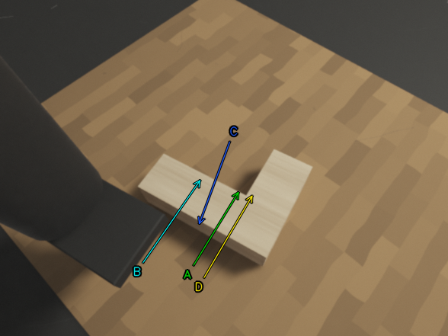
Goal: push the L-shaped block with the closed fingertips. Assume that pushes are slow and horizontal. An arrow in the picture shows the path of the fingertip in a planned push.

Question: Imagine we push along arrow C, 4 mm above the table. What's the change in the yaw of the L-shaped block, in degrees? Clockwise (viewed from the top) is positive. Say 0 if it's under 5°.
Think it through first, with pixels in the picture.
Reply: The push goes from (229, 141) to (199, 223).
In the picture, it goes mostly down.
The center of mass is at (232, 202).
The push's line passes left of the center of mass.
Pushing down, left of the center of mass, turns it counterclockwise.
Answer: -27
